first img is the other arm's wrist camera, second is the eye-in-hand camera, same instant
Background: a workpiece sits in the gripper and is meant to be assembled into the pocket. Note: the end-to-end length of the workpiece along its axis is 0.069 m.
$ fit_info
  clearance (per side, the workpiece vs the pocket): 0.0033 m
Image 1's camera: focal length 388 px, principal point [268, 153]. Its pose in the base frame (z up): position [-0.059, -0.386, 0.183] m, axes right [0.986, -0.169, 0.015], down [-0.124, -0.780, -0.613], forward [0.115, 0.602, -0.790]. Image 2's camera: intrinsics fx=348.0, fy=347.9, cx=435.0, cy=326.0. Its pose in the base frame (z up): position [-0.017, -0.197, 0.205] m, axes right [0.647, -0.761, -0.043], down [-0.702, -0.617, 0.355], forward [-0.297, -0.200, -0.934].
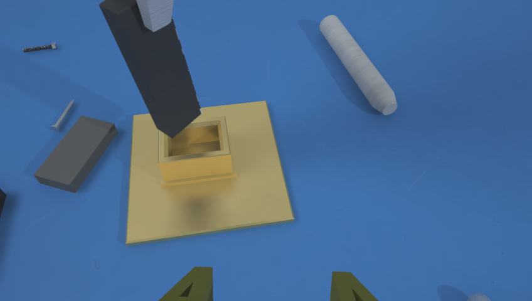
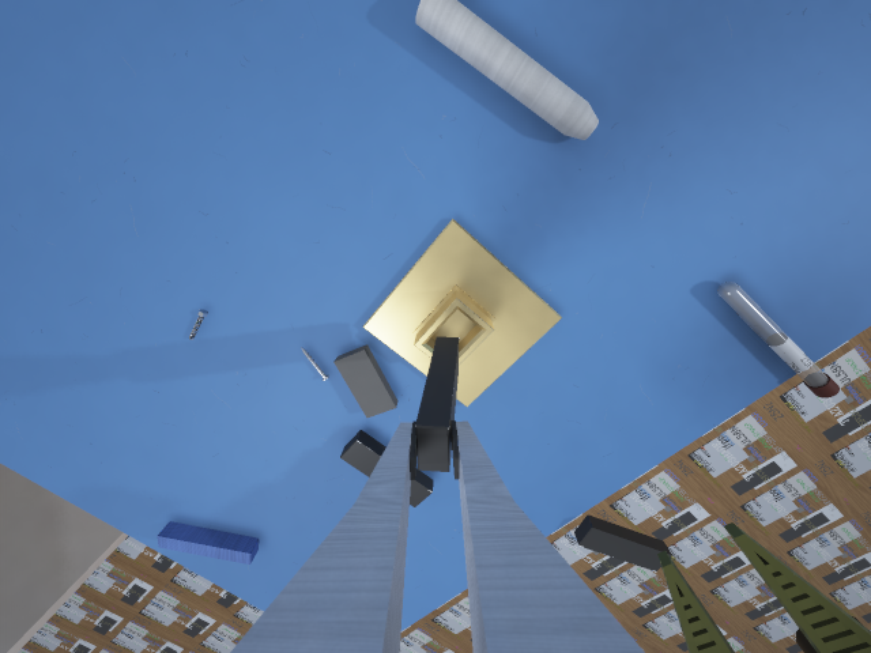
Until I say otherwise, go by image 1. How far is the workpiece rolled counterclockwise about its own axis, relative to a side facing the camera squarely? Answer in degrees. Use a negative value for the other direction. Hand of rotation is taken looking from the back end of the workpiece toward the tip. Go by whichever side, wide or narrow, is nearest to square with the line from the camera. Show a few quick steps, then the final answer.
Across its tip, its midline runs from [165, 133] to [193, 109]
Square to the camera, that would run from [161, 128] to [198, 114]
So it's rolled about 28° counterclockwise
Final answer: 28

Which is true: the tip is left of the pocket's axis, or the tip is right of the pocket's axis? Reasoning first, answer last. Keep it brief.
Tip at [180, 121], pocket at [193, 138]
Gap along the axis ≈ 14.1 mm
Pushed straight in, it lands at [184, 139]
Its miss has a component of 8.9 px left
Scale that way ≈ 1.9 px/mm
Offset = 8.9 / 1.9 = 4.7 mm
Final answer: Left

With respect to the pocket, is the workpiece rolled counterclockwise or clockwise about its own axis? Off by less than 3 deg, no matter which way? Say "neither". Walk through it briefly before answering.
Across its tip, its midline runs from [165, 133] to [193, 109]
Matched to the pocket, that would run from [160, 124] to [199, 118]
So it's rolled about 41° counterclockwise
Final answer: Counterclockwise

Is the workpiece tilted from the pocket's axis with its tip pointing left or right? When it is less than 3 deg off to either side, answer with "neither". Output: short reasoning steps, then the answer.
Tip at [180, 121]
50 mm back along its center line: [147, 38]
If it were straight, that would be at [159, 37]
The difference has a component of 11.9 px left
At about 2.54 px/mm, that's 11.9 / 2.54 = 4.7 mm
Its back end leans asin(4.7 / 50) = 5° that way, so its tip points right
Final answer: Right
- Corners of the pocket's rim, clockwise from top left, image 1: [167, 128], [217, 122], [220, 148], [167, 154]
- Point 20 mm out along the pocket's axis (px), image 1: [187, 112]
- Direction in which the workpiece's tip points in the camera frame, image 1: [0.08, 0.60, 0.79]
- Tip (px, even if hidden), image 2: [447, 354]
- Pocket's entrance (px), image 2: [453, 337]
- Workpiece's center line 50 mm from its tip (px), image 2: [438, 415]
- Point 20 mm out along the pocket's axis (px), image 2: [453, 352]
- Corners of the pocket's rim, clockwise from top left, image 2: [457, 310], [482, 330], [449, 363], [425, 344]
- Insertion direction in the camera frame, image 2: [0.04, -0.36, 0.93]
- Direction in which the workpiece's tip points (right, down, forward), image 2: [0.11, -0.42, 0.90]
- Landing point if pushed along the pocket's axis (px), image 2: [448, 343]
